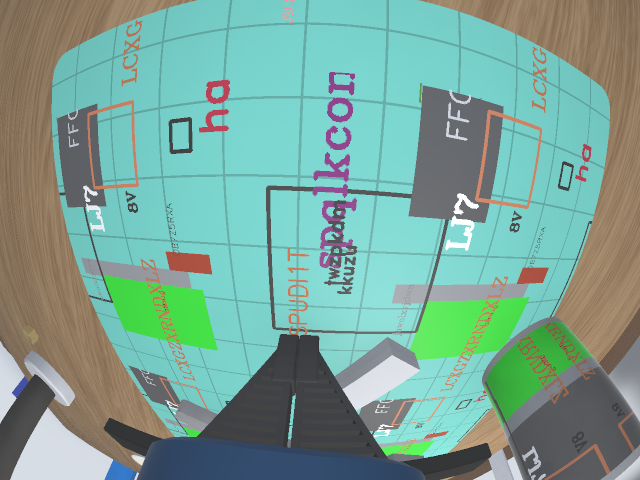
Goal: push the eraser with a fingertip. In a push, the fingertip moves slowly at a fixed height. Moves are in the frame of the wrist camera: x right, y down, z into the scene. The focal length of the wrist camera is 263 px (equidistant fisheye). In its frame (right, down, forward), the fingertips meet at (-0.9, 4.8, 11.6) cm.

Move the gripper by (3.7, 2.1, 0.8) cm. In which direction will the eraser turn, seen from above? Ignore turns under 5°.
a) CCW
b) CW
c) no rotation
b

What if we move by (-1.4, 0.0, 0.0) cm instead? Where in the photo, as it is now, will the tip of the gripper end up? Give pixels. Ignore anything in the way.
(271, 342)

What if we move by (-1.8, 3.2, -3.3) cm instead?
(253, 437)

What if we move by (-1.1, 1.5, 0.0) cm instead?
(277, 369)

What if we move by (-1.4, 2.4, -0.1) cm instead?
(272, 386)

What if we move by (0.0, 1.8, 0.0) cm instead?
(301, 376)
